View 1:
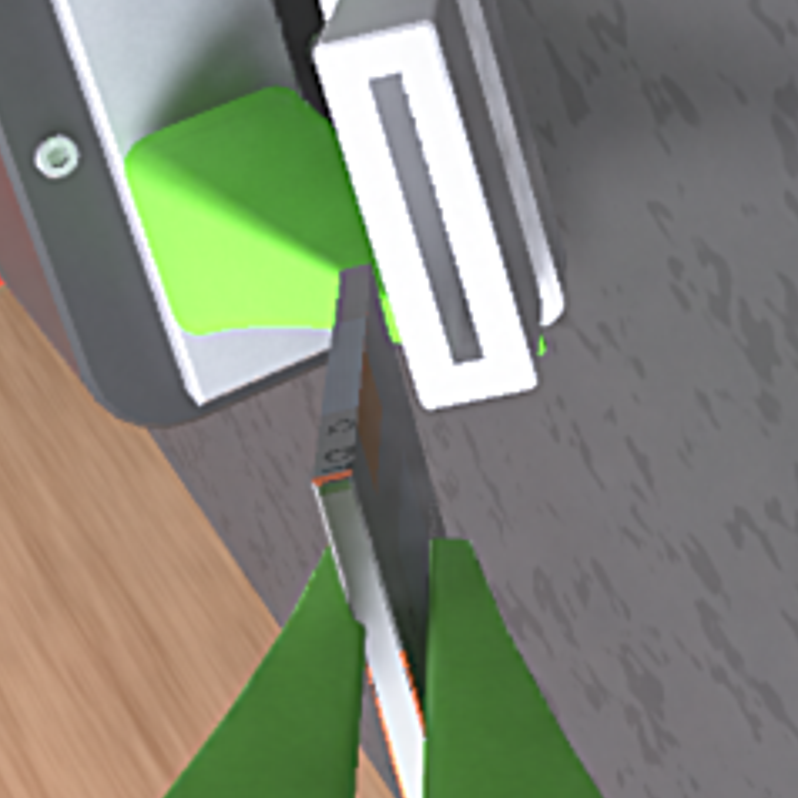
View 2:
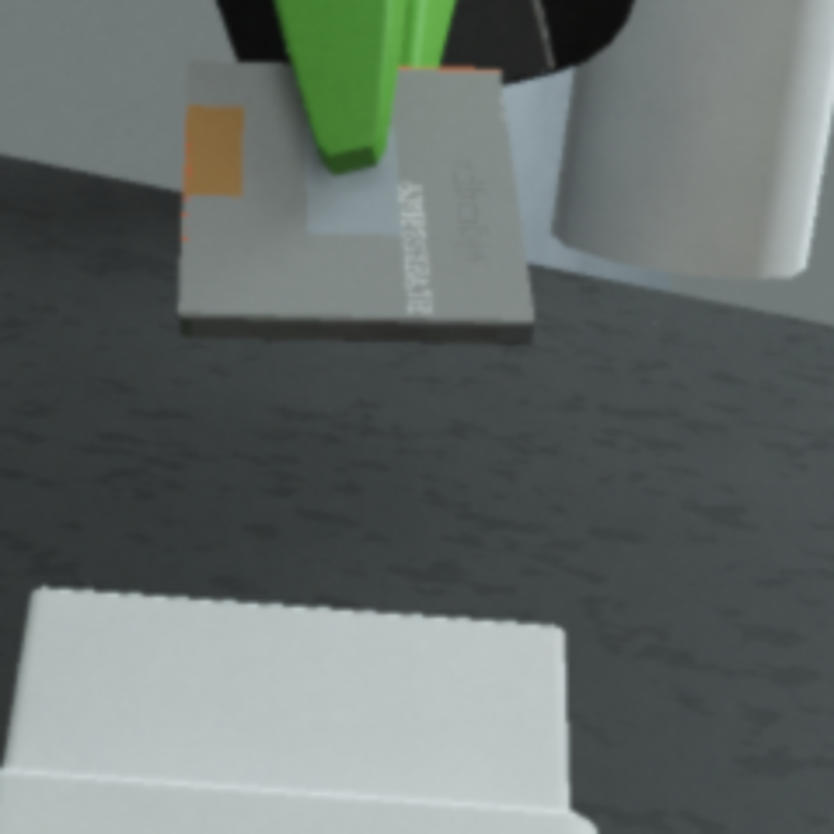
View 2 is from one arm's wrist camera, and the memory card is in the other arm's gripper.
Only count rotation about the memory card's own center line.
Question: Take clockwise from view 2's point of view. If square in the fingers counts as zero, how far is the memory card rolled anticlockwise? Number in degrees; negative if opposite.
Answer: -18

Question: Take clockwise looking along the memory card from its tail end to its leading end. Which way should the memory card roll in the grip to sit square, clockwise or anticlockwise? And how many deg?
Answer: Clockwise, 18 deg
